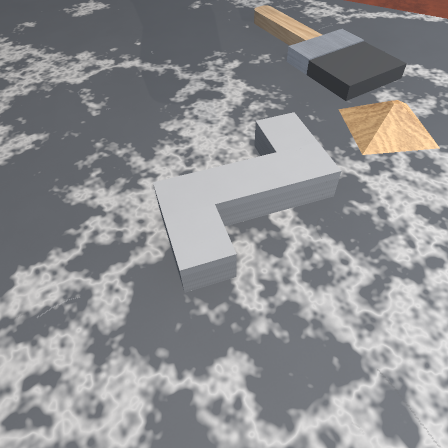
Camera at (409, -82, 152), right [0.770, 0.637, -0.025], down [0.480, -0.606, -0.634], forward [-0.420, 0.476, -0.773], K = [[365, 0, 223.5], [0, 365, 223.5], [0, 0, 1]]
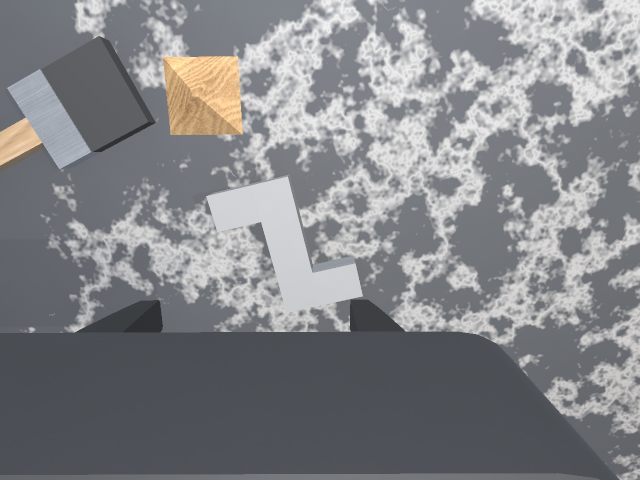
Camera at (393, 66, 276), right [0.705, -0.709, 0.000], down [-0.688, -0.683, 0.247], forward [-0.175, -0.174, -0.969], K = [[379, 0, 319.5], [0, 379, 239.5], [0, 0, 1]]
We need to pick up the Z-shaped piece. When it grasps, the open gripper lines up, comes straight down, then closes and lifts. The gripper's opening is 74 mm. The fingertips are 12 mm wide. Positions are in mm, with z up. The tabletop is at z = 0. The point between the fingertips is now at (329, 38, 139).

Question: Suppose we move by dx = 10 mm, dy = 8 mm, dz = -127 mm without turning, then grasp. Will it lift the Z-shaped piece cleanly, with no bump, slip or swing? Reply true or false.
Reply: false

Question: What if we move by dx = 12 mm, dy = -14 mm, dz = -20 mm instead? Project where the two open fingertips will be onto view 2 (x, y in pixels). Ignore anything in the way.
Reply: (221, 297) and (388, 296)

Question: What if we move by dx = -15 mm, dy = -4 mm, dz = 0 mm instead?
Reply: (144, 344) and (329, 343)
